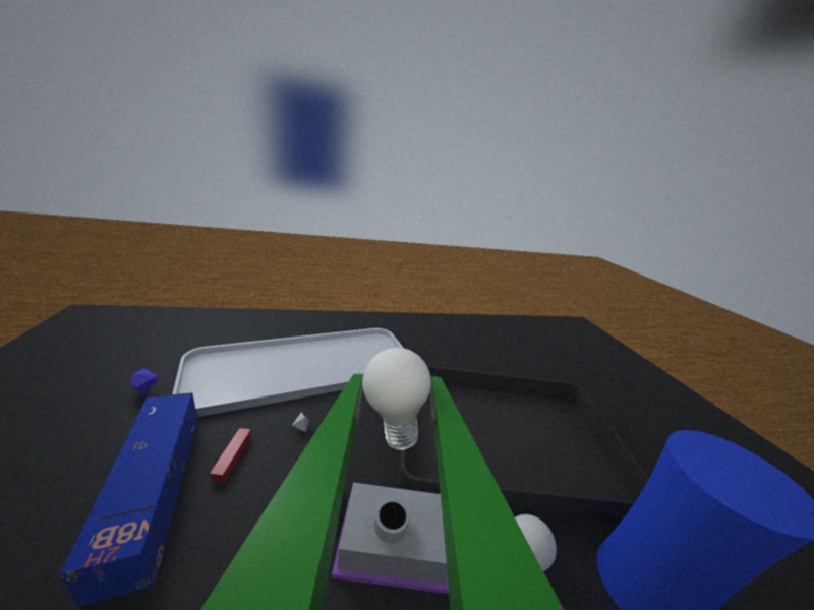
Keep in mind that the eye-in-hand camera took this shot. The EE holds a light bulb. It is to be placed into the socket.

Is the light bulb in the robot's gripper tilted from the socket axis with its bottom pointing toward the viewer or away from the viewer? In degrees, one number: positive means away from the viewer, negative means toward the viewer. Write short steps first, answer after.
Bottom at (401, 437)
50 mm back along its center line: (394, 358)
If it were straight, that would be at (415, 357)
The difference has a component of 2.4 px toward the viewer
At about 1.23 px/mm, that's 2.4 / 1.23 = 2.0 mm
Its top leans asin(2.0 / 50) = 2° that way, so its bottom points away from the viewer
So: 2
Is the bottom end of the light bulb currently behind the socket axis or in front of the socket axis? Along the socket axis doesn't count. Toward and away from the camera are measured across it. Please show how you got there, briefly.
Bottom at (401, 437), socket at (392, 515)
Gap along the axis ≈ 69.9 mm
Pushed straight in, it lands at (388, 520)
Its miss has a component of 5.8 px toward the viewer
Scale that way ≈ 1.62 px/mm
Offset = 5.8 / 1.62 = 3.6 mm
So: in front
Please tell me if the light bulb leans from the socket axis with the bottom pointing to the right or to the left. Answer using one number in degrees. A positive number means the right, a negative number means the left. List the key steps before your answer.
Bottom at (401, 437)
50 mm back along its center line: (394, 358)
If it were straight, that would be at (415, 357)
The difference has a component of 20.3 px to the left
At about 2.21 px/mm, that's 20.3 / 2.21 = 9.2 mm
Its top leans asin(9.2 / 50) = 11° that way, so its bottom points to the right
So: 11
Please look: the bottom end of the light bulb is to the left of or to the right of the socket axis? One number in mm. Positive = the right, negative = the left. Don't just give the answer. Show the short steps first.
Bottom at (401, 437), socket at (392, 515)
Gap along the axis ≈ 69.9 mm
Pushed straight in, it lands at (388, 520)
Its miss has a component of 3.7 px to the left
Scale that way ≈ 1.62 px/mm
Offset = 3.7 / 1.62 = 2.3 mm
So: -2.3
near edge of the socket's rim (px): (390, 529)
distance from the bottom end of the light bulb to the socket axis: 4.3 mm
